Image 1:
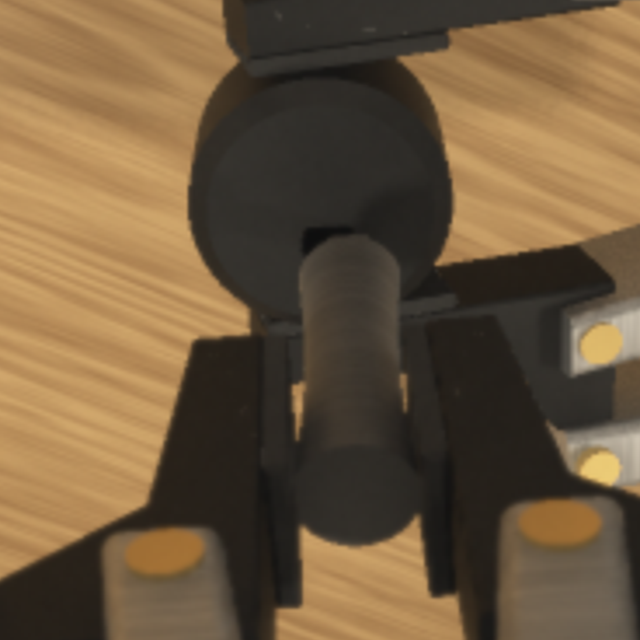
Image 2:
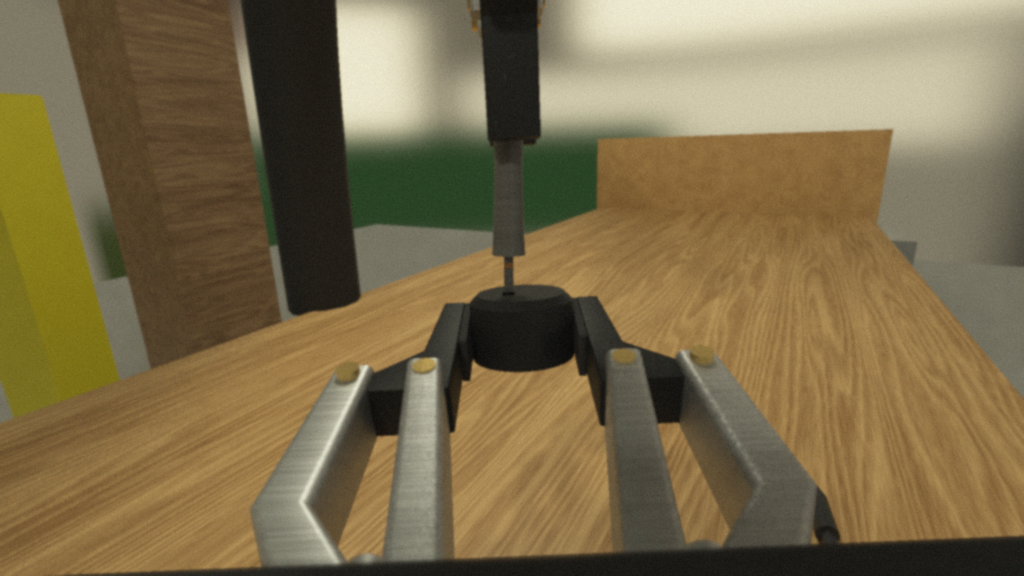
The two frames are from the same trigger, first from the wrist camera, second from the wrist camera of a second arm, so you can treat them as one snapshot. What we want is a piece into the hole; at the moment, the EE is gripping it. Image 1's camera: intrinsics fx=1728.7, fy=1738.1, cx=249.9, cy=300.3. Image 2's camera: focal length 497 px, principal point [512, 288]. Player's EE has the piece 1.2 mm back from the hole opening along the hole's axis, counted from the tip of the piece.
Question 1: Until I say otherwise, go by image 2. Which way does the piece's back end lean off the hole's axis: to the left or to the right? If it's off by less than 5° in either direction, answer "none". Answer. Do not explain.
none

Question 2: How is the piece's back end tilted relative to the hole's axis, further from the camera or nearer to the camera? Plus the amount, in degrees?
0°

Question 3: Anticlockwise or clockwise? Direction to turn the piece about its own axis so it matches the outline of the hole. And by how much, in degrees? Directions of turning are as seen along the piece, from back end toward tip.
clockwise, 1°

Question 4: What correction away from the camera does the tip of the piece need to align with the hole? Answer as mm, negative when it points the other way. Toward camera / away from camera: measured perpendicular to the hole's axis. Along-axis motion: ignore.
1.8
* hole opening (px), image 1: [328, 241]
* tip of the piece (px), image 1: [348, 244]
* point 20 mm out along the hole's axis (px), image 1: [331, 337]
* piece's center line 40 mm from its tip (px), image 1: [354, 442]
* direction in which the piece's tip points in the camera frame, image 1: [0.04, -0.39, 0.92]
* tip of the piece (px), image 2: [508, 290]
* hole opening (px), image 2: [508, 293]
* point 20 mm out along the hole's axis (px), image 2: [504, 210]
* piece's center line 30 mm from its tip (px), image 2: [508, 161]
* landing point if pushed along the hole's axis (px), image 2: [509, 294]
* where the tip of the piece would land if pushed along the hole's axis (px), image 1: [348, 239]
